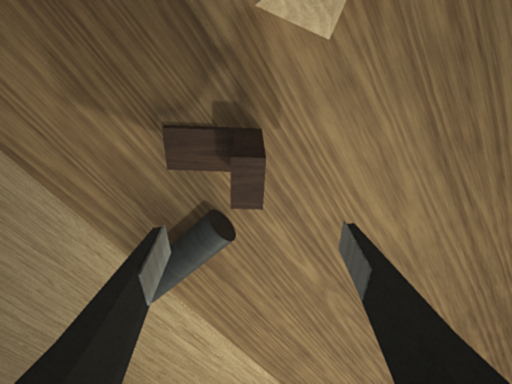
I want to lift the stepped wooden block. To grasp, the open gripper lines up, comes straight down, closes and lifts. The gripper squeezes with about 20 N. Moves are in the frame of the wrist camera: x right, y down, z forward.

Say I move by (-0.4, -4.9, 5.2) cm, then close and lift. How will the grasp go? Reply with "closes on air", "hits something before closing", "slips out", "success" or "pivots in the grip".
success

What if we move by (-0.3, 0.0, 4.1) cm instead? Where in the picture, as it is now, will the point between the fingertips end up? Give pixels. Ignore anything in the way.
(249, 226)

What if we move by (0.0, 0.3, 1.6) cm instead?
(254, 238)
